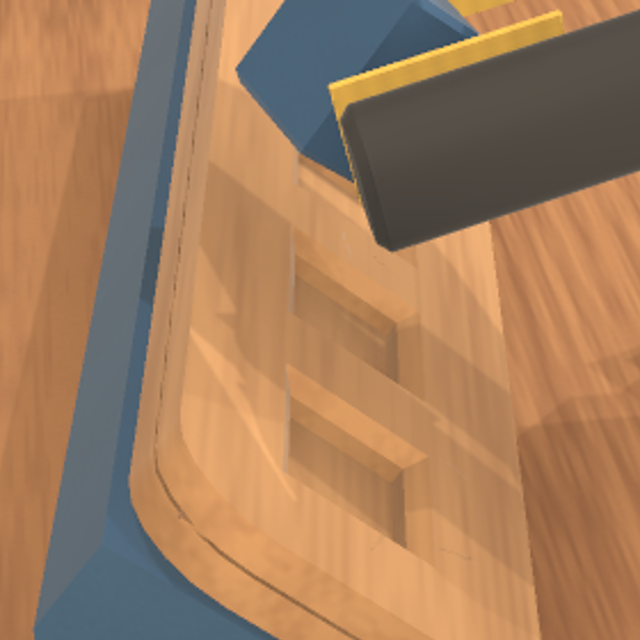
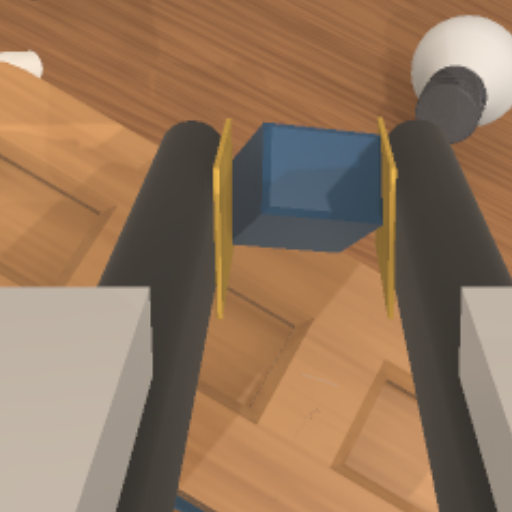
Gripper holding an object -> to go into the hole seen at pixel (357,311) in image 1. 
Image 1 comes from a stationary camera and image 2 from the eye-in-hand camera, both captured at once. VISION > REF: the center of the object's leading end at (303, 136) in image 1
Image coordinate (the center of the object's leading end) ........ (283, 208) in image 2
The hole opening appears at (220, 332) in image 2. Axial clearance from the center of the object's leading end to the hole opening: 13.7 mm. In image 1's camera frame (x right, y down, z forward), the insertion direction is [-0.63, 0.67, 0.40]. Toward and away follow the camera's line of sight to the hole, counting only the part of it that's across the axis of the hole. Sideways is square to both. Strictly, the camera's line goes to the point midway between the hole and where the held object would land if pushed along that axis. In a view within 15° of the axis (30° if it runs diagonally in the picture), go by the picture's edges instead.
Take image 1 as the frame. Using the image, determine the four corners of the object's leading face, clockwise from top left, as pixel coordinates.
(239, 82), (306, 120), (367, 190), (300, 153)
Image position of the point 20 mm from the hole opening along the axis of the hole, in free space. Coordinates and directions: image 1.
(464, 180)
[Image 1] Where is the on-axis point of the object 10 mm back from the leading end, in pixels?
(358, 62)
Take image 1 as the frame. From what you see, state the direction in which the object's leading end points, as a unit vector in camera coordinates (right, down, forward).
[-0.62, 0.73, 0.28]
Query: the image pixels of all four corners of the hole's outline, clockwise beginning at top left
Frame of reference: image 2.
(191, 261), (297, 322), (251, 406), (142, 342)
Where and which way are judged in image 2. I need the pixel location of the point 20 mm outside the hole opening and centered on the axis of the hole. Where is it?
(236, 301)
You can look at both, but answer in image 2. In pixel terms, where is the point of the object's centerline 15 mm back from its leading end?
(313, 182)
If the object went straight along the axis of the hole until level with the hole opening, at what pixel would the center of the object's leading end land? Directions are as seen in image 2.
(269, 235)
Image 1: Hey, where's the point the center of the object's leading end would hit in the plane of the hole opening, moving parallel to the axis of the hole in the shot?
(231, 230)
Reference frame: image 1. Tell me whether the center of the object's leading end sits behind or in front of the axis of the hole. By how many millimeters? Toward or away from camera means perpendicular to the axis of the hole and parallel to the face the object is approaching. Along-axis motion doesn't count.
5 mm in front
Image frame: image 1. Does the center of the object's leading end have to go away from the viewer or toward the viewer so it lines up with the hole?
away
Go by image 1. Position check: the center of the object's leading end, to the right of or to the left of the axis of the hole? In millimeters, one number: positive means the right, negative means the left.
-17
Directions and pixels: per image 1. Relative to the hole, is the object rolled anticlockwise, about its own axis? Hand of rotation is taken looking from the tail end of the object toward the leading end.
yes
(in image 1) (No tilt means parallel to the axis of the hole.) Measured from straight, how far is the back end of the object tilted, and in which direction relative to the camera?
8°, away from the camera
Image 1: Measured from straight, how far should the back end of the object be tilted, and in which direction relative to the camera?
8°, toward the camera
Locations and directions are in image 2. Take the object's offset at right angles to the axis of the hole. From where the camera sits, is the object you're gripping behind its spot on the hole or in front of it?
Behind
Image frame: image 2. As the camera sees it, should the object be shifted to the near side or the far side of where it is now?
the near side
